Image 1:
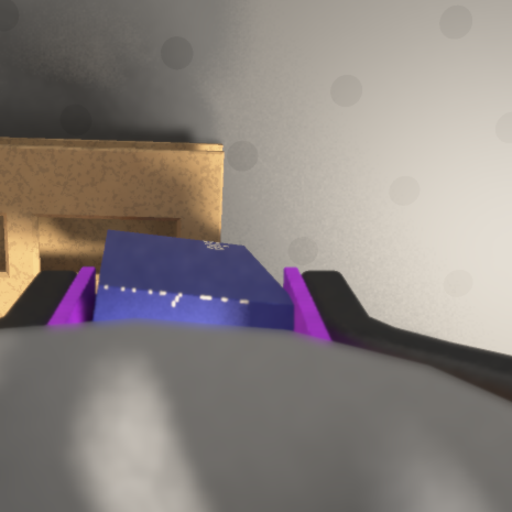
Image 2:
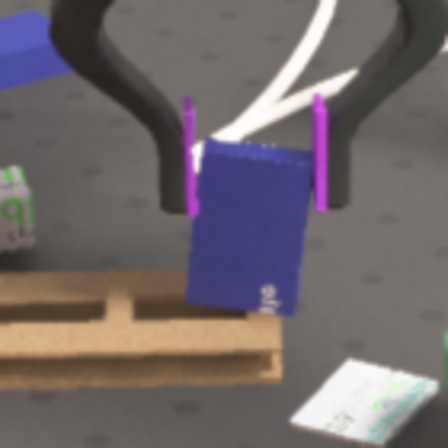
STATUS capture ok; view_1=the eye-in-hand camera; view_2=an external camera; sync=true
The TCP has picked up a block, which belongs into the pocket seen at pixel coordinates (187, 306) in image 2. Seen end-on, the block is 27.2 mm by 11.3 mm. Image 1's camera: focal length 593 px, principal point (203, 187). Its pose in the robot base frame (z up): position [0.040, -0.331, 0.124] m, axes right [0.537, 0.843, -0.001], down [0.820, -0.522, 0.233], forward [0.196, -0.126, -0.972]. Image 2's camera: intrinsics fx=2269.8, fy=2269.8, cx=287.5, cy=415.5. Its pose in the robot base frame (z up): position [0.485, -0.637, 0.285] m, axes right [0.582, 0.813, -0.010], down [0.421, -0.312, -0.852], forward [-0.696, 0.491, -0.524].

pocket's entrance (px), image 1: (106, 248)
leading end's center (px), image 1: (173, 265)
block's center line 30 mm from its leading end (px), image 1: (188, 313)
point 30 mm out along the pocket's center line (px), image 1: (75, 314)
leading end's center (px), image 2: (241, 301)
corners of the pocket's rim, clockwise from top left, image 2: (132, 296), (243, 294), (243, 317), (131, 319)
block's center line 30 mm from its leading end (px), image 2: (254, 187)
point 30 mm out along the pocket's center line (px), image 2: (183, 199)
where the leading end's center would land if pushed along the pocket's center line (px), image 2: (241, 310)
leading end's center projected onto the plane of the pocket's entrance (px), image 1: (173, 261)
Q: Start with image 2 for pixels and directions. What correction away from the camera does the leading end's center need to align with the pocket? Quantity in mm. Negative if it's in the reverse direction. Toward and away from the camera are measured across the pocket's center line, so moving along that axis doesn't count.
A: 2
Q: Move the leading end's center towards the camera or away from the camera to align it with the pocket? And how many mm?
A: away, 2 mm
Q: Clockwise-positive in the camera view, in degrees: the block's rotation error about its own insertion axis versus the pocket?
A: 7°
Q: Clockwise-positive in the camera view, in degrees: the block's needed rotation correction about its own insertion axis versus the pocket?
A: -7°
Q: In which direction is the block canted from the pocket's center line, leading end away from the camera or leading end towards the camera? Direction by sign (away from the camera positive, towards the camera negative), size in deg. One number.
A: -7
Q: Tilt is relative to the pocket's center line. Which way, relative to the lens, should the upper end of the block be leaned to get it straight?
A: Toward the lens
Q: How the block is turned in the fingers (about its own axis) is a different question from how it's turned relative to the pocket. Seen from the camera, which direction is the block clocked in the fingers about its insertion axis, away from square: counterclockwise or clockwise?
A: clockwise
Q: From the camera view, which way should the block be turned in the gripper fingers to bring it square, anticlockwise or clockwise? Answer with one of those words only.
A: anticlockwise
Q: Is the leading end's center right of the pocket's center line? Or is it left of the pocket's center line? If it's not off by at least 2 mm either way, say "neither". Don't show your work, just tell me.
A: right
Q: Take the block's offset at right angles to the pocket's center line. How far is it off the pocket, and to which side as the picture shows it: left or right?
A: 13 mm to the right
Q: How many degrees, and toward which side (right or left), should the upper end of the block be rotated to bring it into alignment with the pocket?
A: 7° to the left
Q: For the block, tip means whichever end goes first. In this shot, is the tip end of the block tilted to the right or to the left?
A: It's tilted to the left.
